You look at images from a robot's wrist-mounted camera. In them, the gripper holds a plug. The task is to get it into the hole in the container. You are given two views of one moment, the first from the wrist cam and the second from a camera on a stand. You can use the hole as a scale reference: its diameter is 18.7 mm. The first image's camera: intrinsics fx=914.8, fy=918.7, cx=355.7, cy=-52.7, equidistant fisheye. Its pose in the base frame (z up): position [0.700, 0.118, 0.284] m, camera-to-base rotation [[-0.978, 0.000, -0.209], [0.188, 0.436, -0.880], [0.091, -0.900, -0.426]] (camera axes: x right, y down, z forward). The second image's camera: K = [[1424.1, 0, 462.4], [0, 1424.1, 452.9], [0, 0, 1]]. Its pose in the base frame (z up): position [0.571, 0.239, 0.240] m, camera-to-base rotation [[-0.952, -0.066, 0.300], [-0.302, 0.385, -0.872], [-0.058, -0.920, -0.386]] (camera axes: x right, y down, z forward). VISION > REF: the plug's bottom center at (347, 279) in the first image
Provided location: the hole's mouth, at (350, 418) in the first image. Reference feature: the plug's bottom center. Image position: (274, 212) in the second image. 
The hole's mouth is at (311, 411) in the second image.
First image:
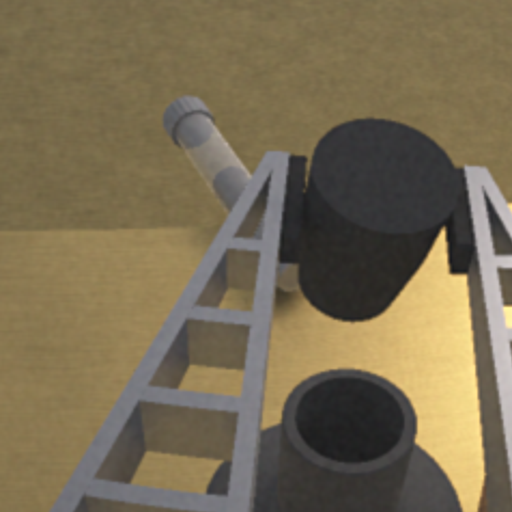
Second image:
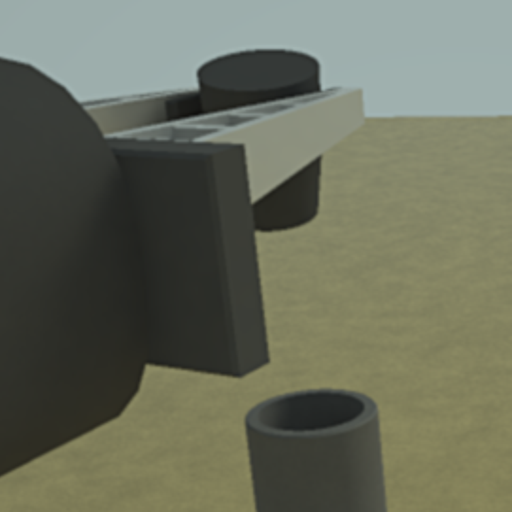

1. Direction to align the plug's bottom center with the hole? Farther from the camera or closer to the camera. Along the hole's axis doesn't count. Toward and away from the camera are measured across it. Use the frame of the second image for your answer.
Closer
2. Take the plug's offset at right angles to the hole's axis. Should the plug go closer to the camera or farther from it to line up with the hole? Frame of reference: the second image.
Closer
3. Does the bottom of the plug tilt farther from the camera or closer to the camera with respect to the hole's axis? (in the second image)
Farther
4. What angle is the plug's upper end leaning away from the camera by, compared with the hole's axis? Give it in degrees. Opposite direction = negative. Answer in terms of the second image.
-11
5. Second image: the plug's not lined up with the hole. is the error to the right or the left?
to the left
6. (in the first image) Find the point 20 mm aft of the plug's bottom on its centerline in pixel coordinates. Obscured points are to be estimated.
(378, 194)
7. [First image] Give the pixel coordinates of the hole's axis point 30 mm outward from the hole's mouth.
(367, 304)
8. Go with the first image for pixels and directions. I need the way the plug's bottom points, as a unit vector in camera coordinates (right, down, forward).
[-0.21, 0.80, 0.56]
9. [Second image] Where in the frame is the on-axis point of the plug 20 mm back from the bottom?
(261, 96)
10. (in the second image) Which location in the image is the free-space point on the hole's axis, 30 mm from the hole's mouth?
(293, 242)
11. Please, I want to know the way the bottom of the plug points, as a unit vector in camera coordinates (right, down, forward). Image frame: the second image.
[0.03, 0.83, 0.56]
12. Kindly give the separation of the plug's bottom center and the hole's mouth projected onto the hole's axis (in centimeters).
3.48 cm
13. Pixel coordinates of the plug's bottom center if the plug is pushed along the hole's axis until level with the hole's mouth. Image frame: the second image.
(296, 408)
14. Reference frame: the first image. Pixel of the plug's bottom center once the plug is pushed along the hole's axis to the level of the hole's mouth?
(330, 416)
